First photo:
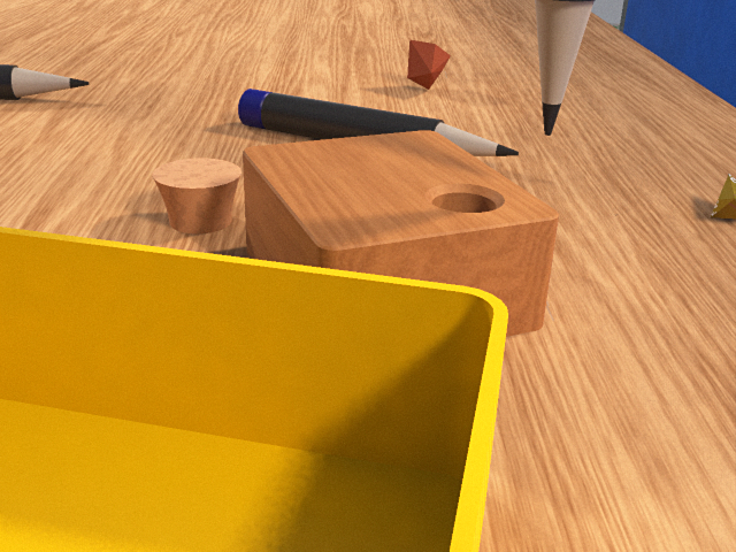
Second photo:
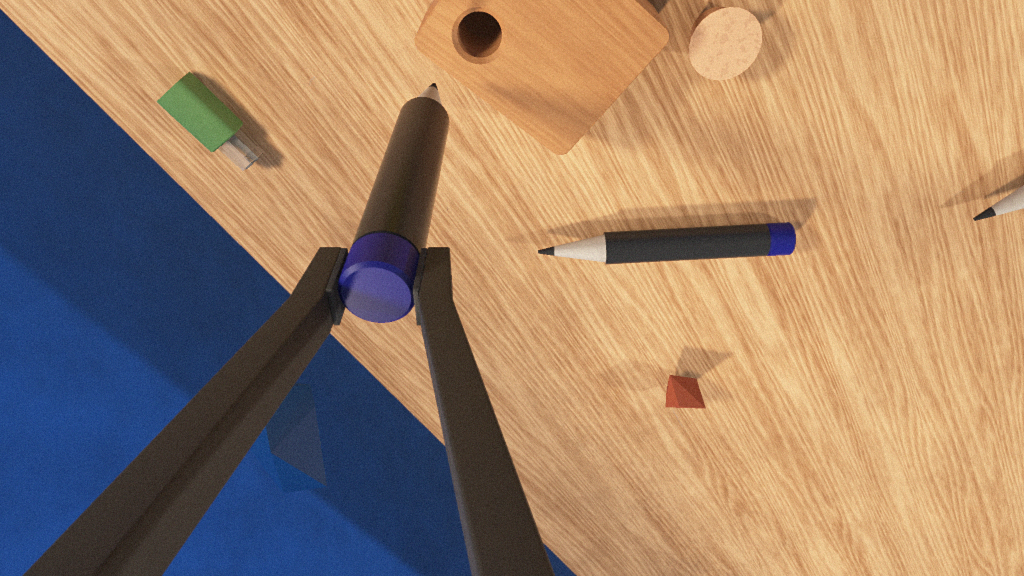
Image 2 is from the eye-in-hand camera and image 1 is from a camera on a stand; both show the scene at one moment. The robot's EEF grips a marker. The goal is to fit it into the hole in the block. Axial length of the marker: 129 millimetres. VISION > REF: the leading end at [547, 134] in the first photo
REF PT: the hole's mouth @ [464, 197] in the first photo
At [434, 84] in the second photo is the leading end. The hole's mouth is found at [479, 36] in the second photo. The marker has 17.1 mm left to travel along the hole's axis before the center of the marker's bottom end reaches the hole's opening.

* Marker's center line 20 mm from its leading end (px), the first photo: [557, 57]
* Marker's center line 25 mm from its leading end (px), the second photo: [427, 110]
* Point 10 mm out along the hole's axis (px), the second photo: [478, 44]
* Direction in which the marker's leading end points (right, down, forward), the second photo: [0.00, -0.60, 0.80]
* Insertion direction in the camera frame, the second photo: [0.01, -0.60, 0.80]
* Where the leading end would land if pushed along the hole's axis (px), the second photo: [438, 69]
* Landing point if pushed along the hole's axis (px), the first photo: [539, 195]
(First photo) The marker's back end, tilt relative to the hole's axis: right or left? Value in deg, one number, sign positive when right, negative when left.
-1
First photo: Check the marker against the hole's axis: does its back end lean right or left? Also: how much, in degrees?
1° left
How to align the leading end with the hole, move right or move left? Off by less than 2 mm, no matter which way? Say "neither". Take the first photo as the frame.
Left
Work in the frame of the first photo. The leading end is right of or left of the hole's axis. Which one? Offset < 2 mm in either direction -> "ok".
Right
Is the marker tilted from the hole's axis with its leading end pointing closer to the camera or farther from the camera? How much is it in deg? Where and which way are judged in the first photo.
0°
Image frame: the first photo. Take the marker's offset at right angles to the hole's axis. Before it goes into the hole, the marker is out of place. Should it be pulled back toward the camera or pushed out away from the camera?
Pulled back
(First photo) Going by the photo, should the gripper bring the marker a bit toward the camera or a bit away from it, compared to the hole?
A bit toward the camera, 6.6 mm.
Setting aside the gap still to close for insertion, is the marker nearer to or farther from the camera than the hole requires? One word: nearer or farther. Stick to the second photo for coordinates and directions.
farther
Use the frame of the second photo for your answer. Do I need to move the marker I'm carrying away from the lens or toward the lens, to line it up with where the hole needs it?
I need to move it toward the lens.
